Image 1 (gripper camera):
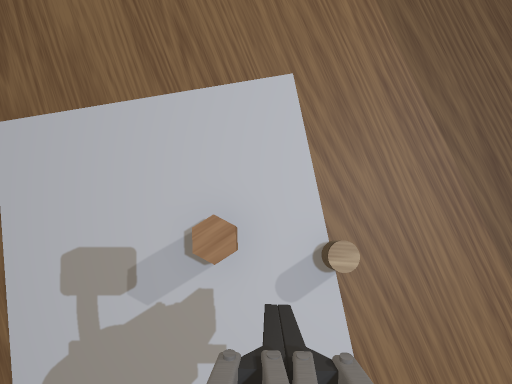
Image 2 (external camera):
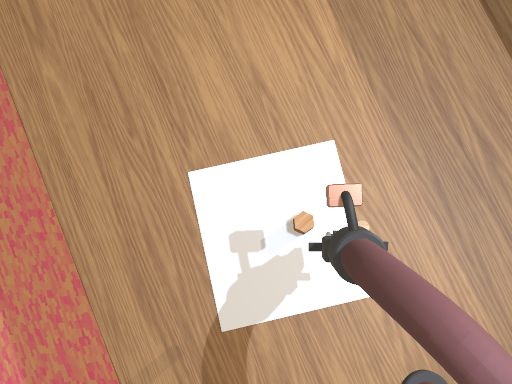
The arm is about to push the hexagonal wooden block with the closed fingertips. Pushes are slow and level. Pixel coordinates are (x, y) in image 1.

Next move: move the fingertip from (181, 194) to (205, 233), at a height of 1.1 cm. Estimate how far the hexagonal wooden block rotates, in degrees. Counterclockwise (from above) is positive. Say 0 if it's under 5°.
29
